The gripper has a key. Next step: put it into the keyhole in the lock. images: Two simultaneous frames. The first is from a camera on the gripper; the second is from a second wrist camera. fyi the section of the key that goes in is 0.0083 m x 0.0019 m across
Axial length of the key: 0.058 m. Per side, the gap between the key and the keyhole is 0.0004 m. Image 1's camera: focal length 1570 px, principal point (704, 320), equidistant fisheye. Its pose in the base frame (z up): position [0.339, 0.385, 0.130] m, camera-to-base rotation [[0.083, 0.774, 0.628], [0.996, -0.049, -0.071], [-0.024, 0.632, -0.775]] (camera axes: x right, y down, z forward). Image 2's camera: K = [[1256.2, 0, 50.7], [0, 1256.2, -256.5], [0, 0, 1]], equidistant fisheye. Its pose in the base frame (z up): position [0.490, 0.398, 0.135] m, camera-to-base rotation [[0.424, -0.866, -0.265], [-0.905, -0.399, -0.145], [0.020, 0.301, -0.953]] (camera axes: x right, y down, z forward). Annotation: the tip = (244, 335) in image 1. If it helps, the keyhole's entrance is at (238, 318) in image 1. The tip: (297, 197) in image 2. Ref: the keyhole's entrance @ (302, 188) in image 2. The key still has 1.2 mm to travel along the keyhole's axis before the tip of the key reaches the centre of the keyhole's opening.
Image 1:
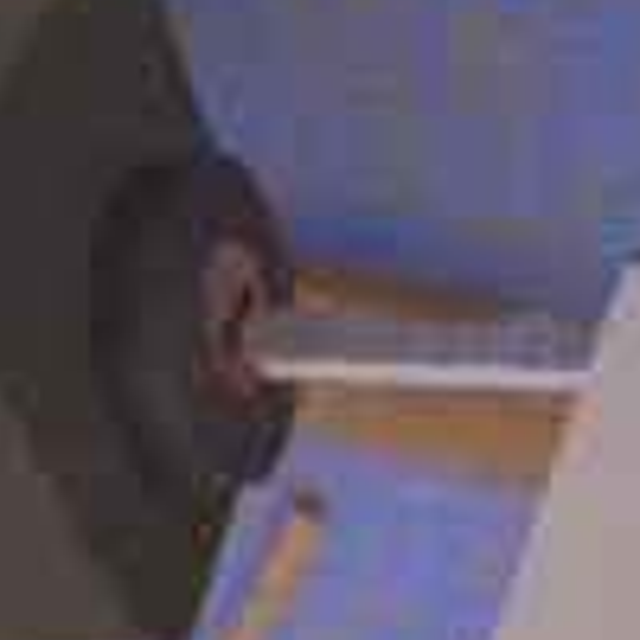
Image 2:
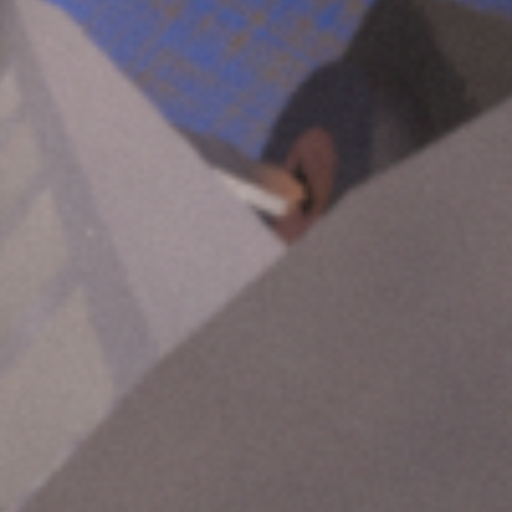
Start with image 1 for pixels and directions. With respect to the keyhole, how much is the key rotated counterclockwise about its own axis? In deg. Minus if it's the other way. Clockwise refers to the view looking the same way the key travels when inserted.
2.1

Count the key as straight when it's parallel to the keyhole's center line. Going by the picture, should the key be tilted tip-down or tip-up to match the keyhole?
tip-down

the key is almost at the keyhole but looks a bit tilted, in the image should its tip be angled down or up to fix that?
its tip should be angled down.

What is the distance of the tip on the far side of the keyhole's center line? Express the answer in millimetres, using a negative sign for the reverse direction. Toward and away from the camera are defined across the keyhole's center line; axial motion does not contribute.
-1.8

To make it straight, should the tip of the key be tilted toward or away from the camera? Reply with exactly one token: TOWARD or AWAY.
AWAY

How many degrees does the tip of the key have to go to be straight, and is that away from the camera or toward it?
6.0°, away from the camera

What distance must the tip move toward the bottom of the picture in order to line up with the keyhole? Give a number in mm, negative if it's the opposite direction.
-1.5
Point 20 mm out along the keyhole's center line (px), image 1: (446, 296)
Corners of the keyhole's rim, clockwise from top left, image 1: (245, 276), (254, 299), (230, 362), (221, 339)
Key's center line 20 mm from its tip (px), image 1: (461, 343)
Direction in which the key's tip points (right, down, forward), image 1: [-1.00, -0.03, 0.00]
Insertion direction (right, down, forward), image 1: [-0.99, 0.10, 0.11]
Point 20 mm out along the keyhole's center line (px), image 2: (142, 142)
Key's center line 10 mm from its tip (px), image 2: (225, 164)
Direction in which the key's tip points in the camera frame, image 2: [0.85, 0.49, 0.17]
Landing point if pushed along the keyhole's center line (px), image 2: (307, 200)
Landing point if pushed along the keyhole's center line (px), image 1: (232, 336)

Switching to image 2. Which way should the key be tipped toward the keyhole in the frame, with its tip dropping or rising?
rising

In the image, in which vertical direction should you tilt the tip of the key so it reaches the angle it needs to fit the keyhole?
Up
